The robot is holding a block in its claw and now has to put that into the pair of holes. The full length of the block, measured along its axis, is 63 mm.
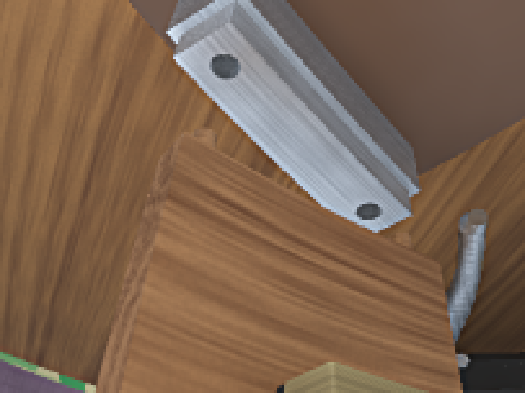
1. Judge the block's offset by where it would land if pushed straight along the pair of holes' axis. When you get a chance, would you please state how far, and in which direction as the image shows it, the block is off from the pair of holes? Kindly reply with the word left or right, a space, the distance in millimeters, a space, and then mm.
right 1 mm
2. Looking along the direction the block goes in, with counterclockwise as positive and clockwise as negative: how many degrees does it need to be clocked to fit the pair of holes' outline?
-17°
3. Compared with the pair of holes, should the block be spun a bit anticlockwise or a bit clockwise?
clockwise
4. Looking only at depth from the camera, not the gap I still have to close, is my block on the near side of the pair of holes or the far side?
It's on the far side.
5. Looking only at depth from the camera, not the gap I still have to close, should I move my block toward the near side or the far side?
Toward the near side.
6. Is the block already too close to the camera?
No
